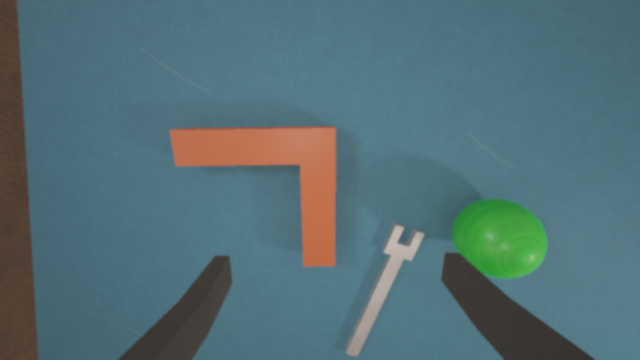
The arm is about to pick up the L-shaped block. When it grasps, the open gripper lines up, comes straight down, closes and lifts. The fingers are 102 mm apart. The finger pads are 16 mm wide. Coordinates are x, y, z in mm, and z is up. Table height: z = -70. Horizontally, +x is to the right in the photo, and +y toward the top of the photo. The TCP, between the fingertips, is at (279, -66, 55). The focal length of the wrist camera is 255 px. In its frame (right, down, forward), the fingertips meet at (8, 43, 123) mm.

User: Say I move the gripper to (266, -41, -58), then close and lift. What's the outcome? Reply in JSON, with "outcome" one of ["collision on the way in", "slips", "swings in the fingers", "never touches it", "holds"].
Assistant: {"outcome": "collision on the way in"}

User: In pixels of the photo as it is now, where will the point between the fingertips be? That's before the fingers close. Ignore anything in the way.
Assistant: (312, 166)
